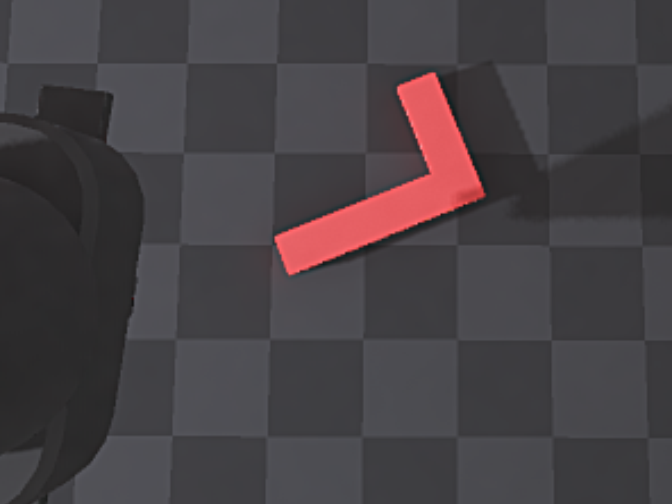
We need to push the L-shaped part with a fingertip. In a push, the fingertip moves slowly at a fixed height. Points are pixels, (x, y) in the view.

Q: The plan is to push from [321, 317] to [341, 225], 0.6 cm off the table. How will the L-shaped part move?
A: It slides, and turns clockwise by about 20° (seen from above).

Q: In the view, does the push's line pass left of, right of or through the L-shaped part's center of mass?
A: Left of it
